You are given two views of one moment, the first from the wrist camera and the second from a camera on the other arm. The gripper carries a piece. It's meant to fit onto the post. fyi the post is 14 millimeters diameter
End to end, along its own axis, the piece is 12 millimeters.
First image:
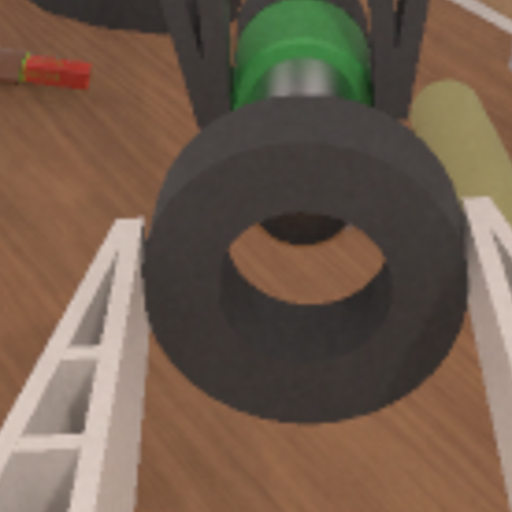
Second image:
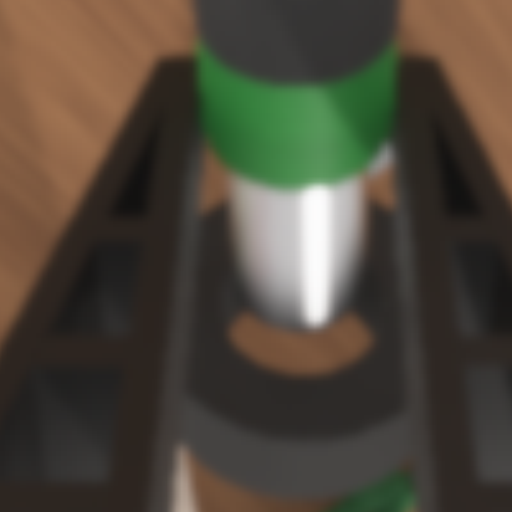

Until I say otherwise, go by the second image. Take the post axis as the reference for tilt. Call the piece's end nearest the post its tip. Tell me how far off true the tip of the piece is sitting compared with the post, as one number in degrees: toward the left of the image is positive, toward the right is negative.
-2.3°

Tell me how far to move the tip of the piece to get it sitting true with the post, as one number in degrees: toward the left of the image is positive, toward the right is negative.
2.3°

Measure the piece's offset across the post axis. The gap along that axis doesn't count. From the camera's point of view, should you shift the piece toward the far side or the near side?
The near side

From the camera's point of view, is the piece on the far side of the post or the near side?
The far side
